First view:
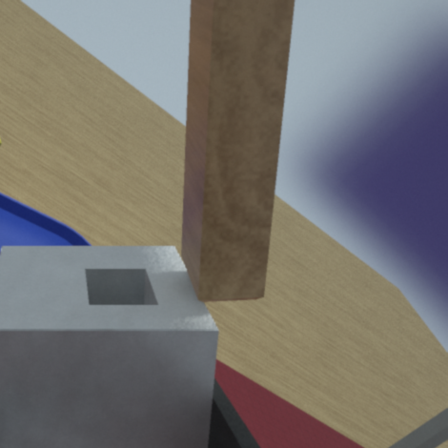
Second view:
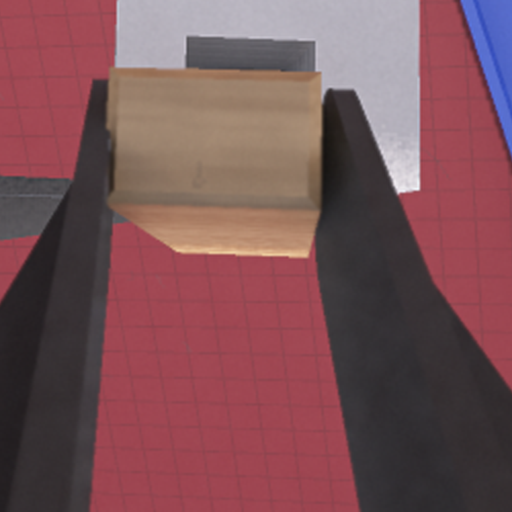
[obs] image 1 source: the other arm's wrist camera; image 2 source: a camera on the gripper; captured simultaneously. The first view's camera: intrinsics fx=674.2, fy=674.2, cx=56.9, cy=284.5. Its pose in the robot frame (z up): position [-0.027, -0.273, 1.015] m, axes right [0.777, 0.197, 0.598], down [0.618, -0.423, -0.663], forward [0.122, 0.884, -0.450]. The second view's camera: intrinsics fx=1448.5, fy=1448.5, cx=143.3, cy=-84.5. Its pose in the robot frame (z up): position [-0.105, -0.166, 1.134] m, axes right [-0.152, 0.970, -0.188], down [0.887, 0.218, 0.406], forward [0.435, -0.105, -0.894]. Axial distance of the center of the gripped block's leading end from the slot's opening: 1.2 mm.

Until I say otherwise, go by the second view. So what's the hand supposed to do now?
Swing the gripped block's back end 7 degrees to the right and 3 degrees toward the bottom of the picture, pivoting on its tip. Move the gripped block 1.2 mm to the right and 17.1 mm toward the top of the picture. Then slide it straight in.
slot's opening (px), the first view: (119, 285)
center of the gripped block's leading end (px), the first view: (219, 279)
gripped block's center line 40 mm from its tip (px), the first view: (236, 34)
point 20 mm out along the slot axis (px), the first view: (123, 170)
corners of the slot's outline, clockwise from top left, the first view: (84, 268), (145, 268), (158, 304), (89, 304)
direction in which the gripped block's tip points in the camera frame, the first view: [0.05, 0.88, 0.47]
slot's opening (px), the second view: (250, 80)
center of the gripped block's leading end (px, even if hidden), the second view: (243, 213)
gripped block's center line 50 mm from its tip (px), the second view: (227, 174)
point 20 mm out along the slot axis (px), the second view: (265, 62)
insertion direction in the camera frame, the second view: [-0.02, 0.22, 0.98]
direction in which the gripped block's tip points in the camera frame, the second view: [0.10, 0.27, 0.96]
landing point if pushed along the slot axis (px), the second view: (242, 213)
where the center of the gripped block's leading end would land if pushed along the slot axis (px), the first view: (218, 286)
